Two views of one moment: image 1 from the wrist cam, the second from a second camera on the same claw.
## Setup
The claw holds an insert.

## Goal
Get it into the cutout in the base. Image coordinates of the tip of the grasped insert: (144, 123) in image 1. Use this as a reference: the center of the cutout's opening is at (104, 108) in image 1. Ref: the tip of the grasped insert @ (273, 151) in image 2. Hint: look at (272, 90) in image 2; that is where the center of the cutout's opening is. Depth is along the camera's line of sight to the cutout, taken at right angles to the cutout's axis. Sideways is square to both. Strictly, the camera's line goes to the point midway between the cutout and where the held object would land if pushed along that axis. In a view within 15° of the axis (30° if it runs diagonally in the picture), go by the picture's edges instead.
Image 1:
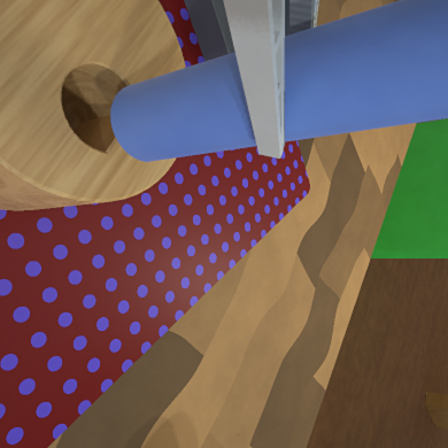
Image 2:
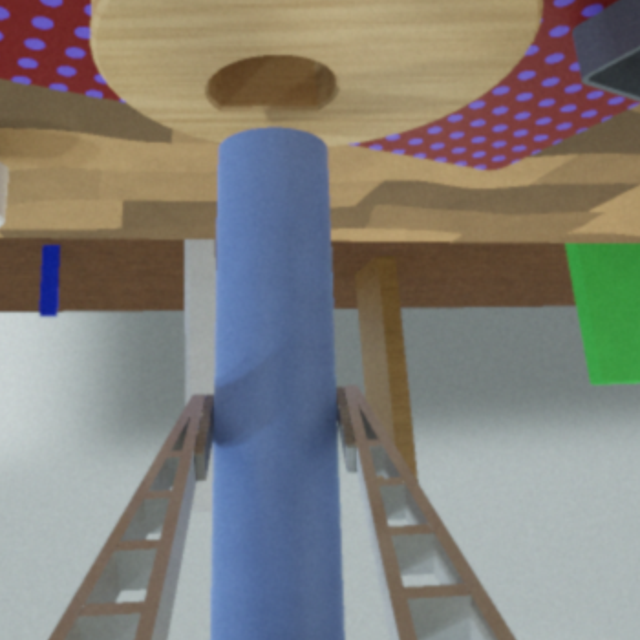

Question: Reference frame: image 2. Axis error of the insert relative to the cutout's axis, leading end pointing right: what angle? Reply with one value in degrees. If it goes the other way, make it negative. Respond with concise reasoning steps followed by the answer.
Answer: Leading end at (273, 151)
50 mm back along its center line: (274, 319)
If it were straight, that would be at (281, 319)
The difference has a component of 7.1 px left
At about 3.65 px/mm, that's 7.1 / 3.65 = 1.9 mm
Its back end leans asin(1.9 / 50) = 2° that way, so its leading end points right
=> 2
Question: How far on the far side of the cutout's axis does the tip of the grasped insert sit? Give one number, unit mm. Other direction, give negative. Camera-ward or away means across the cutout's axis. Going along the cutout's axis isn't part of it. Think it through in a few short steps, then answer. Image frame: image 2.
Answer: Image 2: leading end at (273, 151), cutout at (272, 90)
Image 1: leading end at (144, 123), cutout at (104, 108)
Let g be the gap along the axis, d the offset away from image 2's camera, and s the offset to the right in image 2
s ≈ -0.8 mm
In image 2 it looks 17.6 mm out along the axis: 0.88 g + 0.48 d = 17.6
In image 1 it looks 10.5 mm across the axis (down is positive): 0.85 d - 0.53 s = 10.5
Solving: g = 13.5 mm, d = 11.9 mm
=> 11.9
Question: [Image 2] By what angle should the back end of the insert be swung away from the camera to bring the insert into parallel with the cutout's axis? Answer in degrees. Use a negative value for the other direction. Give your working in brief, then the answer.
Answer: If it were straight, the insert would be seen about 67° from end-on
It's seen about 66° from end-on
Its back end leans 67 - 66 = 1° closer to the camera, so its leading end points farther from the camera
=> 1
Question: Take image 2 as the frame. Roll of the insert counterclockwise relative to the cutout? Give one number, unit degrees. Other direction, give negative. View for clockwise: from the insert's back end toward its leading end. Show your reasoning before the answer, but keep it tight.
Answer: Across its leading end, its midline runs from (218, 152) to (327, 150)
Matched to the cutout, that would run from (218, 150) to (327, 152)
So it's rolled about 6° counterclockwise
=> 6
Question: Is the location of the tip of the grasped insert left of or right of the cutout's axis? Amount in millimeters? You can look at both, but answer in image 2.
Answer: Left, 0.8 mm
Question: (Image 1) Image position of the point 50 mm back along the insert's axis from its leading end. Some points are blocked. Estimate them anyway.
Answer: (231, 104)
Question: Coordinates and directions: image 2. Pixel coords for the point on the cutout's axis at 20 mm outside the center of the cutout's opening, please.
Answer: (276, 155)
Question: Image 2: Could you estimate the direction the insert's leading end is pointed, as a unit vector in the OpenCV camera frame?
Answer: [-0.01, -0.95, 0.31]
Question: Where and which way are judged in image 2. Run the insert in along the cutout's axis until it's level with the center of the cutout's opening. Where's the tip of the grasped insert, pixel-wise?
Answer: (271, 110)
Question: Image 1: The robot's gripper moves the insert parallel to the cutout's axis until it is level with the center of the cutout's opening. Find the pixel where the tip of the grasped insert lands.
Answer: (124, 128)
